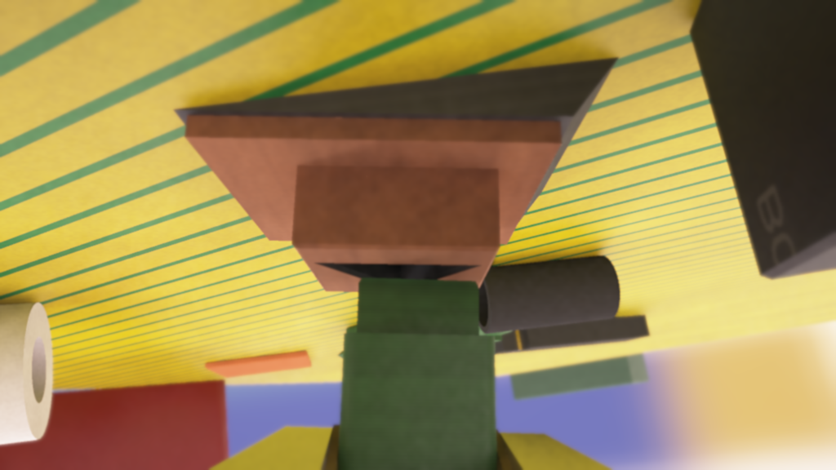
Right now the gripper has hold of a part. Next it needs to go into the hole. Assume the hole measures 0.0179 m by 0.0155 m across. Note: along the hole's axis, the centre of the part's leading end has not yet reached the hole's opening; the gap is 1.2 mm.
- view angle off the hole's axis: 78°
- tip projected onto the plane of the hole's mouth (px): (416, 276)
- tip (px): (416, 285)
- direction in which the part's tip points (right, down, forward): [0.01, -0.96, 0.27]
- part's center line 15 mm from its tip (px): (414, 407)
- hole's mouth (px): (398, 274)
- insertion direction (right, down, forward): [0.01, -0.96, 0.27]
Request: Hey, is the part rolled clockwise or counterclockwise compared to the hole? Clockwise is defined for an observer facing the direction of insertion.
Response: clockwise
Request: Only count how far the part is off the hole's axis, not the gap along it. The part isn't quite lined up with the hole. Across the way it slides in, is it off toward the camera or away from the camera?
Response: away
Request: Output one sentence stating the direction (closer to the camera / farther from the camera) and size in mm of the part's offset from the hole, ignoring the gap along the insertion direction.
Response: The part is 1.1 mm farther from the camera.
